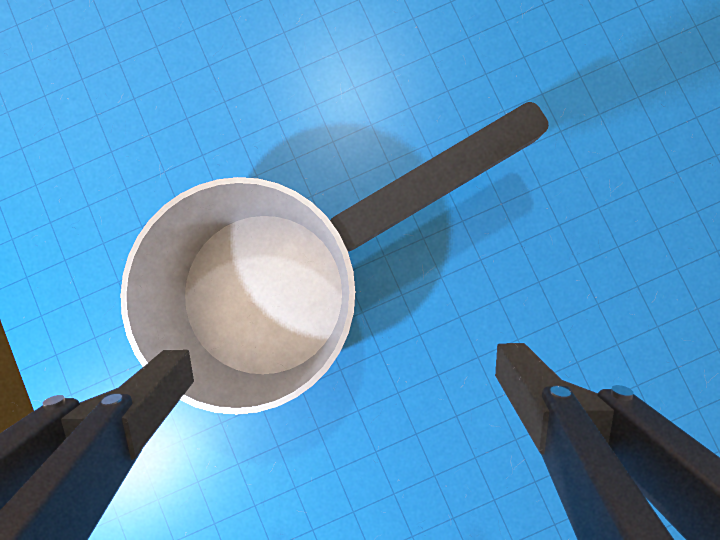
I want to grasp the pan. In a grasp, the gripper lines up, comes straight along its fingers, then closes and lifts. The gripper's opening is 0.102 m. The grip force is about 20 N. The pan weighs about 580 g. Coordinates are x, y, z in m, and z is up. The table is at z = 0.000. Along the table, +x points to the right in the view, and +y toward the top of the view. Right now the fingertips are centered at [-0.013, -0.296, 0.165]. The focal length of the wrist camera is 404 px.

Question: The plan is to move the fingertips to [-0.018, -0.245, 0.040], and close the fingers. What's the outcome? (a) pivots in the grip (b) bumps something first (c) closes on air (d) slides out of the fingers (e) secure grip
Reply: a

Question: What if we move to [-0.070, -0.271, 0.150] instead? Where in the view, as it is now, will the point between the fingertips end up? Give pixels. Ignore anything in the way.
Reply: [194, 291]

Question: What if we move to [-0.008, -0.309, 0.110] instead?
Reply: [361, 374]

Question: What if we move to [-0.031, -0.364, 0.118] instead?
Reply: [309, 503]
